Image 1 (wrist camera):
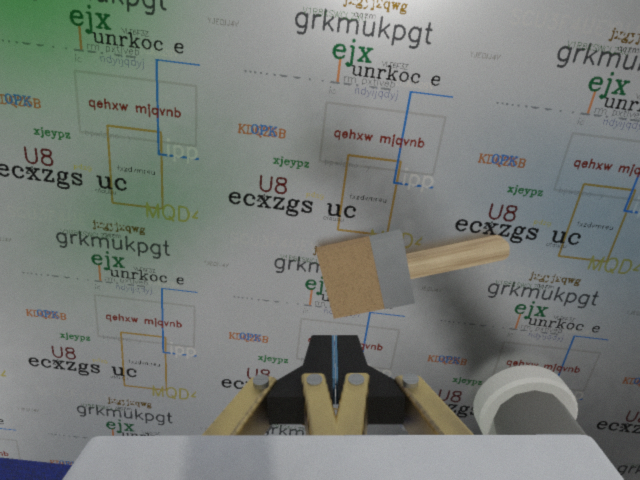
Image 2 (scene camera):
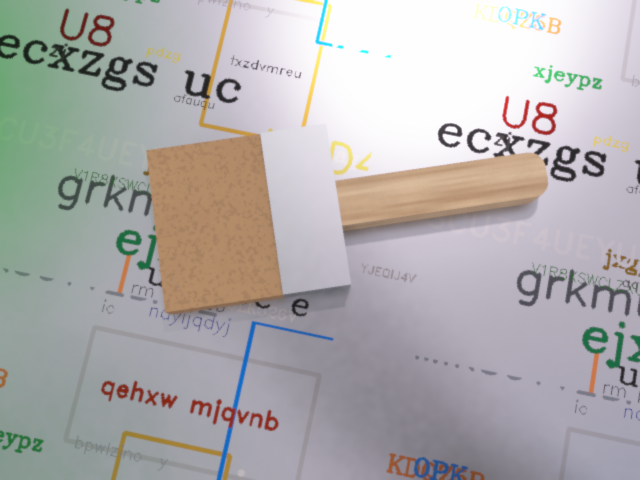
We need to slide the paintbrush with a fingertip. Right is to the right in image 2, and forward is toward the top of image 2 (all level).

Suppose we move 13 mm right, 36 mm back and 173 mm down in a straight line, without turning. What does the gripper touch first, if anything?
Nothing
